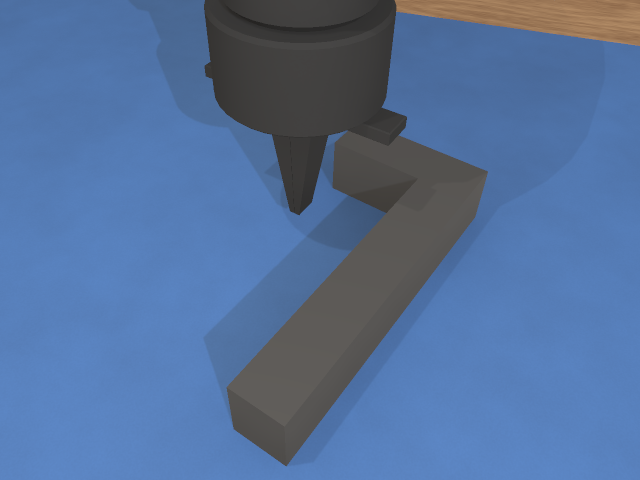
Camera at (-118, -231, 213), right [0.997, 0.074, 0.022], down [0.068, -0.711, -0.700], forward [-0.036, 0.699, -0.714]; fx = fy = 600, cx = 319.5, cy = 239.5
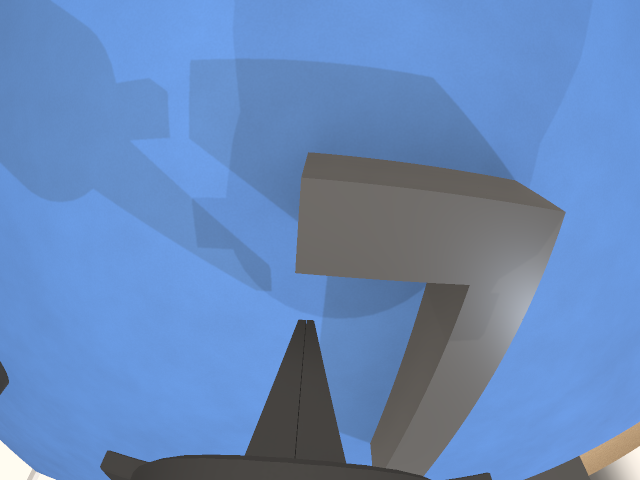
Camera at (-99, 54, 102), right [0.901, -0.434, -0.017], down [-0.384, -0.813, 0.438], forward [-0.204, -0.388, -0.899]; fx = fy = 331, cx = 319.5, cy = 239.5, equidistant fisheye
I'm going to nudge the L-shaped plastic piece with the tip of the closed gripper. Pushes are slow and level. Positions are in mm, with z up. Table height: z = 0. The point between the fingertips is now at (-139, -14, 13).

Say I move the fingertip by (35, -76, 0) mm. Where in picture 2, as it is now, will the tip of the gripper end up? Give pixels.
(444, 408)

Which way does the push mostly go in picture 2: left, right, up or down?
right

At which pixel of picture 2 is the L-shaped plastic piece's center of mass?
(431, 352)

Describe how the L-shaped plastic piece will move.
It slides, and turns counterclockwise by about 15° (seen from above).

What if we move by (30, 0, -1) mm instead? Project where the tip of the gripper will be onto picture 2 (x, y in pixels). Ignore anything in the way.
(385, 299)
